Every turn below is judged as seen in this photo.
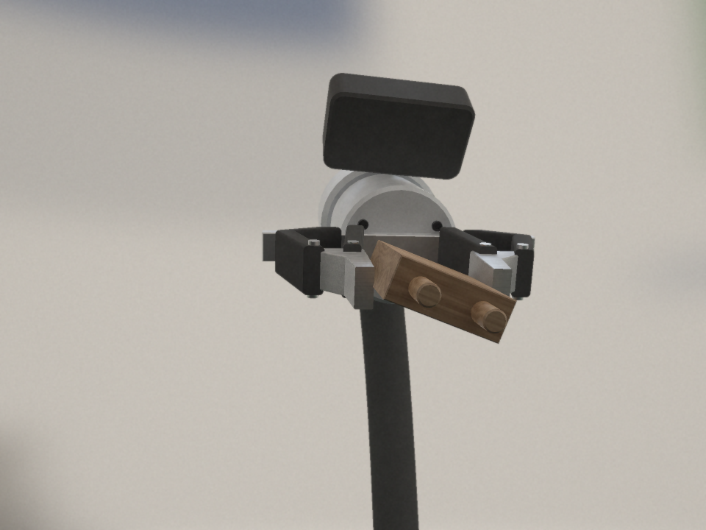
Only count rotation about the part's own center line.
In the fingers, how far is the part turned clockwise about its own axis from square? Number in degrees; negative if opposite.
20.6
